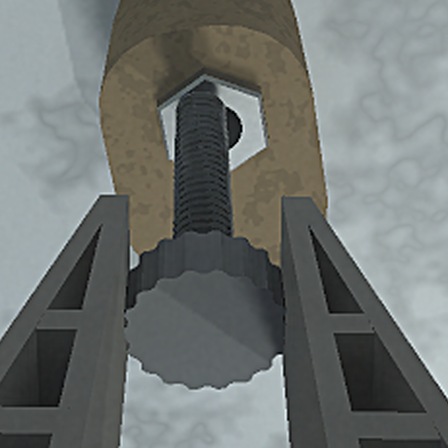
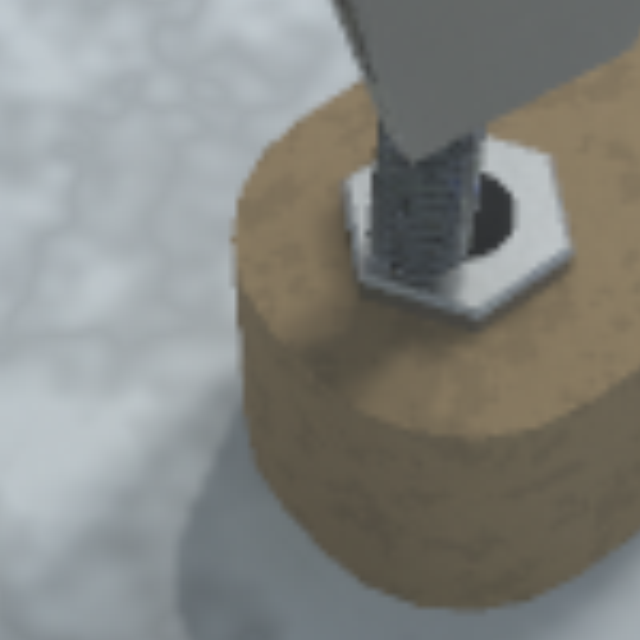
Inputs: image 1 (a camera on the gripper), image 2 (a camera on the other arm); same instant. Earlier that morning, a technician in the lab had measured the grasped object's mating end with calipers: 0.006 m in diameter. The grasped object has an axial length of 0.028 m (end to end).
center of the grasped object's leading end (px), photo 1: x=200, y=111
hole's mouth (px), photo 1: x=213, y=128
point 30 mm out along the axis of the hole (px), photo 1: x=219, y=342
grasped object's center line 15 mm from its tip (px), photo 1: x=203, y=212
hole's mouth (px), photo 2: x=457, y=213
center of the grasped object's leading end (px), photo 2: x=417, y=240
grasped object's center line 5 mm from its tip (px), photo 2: x=425, y=183
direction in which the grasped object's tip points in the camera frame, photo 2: [-0.07, 0.67, 0.74]
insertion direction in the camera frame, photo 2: [0.02, 0.63, 0.78]
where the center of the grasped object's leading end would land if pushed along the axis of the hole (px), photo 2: x=417, y=256
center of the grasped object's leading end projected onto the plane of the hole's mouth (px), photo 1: x=200, y=103
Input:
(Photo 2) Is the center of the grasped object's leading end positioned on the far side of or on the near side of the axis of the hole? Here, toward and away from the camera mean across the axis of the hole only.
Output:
near side
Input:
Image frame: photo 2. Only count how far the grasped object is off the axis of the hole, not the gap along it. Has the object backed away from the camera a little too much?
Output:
No
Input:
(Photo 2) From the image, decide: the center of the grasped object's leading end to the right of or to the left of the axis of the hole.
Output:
left
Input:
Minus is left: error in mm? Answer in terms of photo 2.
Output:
-2.2 mm
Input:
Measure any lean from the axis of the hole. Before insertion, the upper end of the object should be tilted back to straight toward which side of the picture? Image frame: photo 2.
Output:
Left
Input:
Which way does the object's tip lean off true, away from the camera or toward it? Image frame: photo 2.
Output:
Toward
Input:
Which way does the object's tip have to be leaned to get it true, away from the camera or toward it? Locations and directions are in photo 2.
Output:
Away
